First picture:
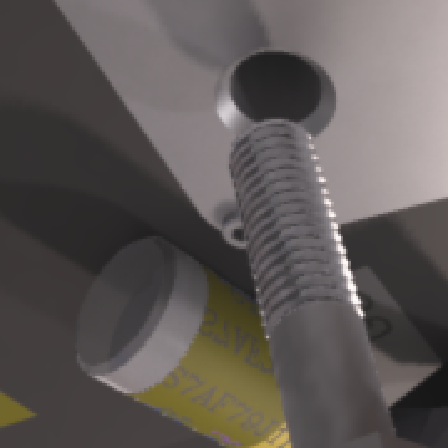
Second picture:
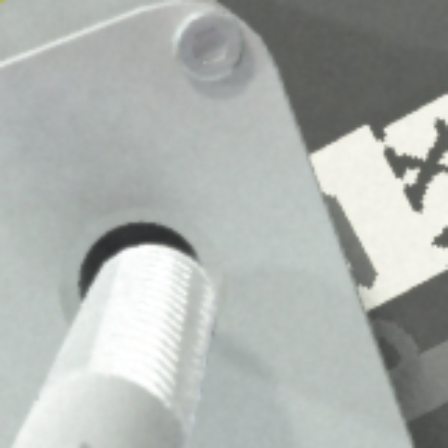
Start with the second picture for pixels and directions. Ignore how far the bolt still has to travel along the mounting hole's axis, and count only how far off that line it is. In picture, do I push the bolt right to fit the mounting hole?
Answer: No
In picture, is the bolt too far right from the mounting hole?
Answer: Yes
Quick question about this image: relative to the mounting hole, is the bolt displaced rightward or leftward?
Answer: It's displaced rightward.
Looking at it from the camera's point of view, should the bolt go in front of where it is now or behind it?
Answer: behind
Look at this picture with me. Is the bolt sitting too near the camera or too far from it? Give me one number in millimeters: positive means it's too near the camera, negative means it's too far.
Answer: +1.1 mm
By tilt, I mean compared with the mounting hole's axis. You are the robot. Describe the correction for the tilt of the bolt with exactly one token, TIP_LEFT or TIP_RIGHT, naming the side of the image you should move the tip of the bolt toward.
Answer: TIP_LEFT
